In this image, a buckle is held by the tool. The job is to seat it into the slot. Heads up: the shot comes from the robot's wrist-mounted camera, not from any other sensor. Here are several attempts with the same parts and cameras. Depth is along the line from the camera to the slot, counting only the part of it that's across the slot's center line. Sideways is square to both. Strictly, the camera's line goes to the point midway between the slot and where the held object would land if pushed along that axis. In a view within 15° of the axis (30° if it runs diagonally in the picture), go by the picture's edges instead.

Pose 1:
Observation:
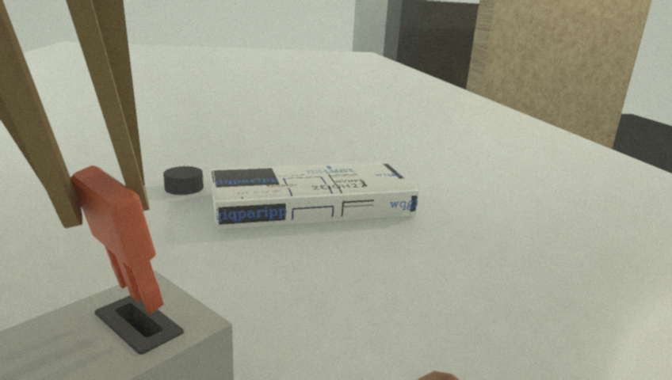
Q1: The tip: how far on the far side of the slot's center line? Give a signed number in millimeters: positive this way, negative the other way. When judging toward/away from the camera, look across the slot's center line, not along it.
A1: 0.9
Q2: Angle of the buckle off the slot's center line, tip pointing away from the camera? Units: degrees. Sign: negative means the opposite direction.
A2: 13
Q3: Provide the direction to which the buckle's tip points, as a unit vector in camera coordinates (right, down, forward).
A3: [0.00, 0.80, 0.59]
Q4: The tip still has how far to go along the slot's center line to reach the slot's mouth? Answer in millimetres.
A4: 8.0 mm

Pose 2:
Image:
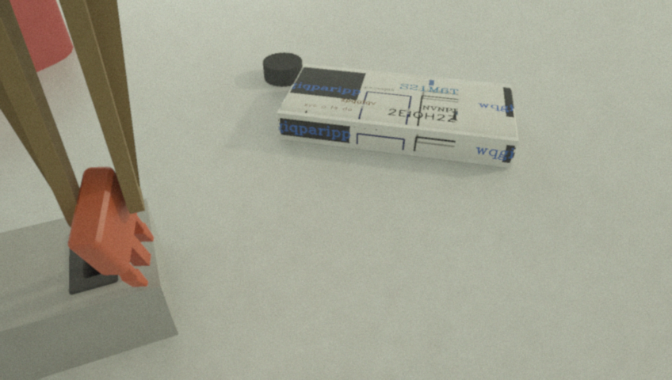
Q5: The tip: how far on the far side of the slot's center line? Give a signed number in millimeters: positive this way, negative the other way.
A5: -15.5
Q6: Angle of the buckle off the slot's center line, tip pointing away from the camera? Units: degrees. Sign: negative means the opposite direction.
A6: 19
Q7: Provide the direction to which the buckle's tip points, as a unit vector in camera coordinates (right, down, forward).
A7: [-0.03, 0.46, 0.89]
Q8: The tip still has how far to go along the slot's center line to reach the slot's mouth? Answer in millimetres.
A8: 3.3 mm

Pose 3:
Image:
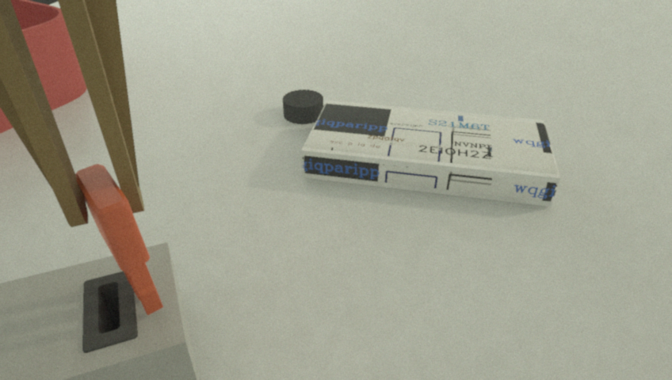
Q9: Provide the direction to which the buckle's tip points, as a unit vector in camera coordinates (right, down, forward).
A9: [0.05, 0.79, 0.61]
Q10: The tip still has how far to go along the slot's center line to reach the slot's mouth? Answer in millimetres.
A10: 1.3 mm

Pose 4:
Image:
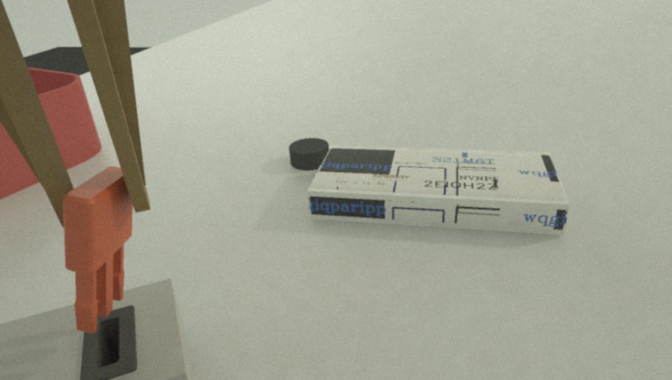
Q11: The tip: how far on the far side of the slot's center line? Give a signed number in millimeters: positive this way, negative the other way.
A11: 2.3
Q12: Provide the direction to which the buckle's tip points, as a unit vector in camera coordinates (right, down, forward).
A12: [-0.18, 0.91, 0.38]
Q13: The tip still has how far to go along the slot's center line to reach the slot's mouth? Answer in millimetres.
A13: 8.8 mm
